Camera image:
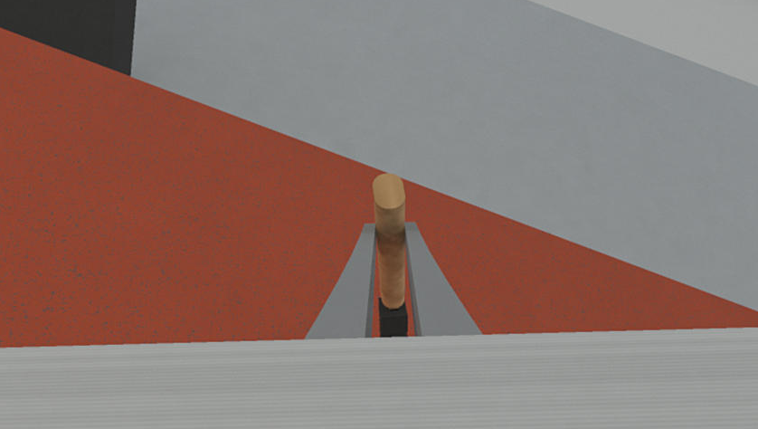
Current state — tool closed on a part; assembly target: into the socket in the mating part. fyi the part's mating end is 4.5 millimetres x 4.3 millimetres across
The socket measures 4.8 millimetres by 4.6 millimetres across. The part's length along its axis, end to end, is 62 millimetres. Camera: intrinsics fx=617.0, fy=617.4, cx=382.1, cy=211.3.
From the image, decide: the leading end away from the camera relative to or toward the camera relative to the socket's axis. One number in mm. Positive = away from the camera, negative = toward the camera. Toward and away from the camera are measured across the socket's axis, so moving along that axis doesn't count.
0

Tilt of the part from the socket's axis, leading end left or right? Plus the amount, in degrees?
0°

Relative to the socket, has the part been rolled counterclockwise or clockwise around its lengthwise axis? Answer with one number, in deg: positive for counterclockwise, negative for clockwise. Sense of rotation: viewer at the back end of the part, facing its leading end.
0

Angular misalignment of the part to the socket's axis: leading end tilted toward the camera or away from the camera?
away
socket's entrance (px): (392, 305)
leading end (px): (392, 303)
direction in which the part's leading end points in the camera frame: [0.03, 0.53, 0.85]
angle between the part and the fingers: 44°
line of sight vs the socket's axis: 41°
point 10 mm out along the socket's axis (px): (392, 282)
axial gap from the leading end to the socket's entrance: 1 mm
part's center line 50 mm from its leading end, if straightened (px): (390, 171)
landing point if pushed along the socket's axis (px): (392, 305)
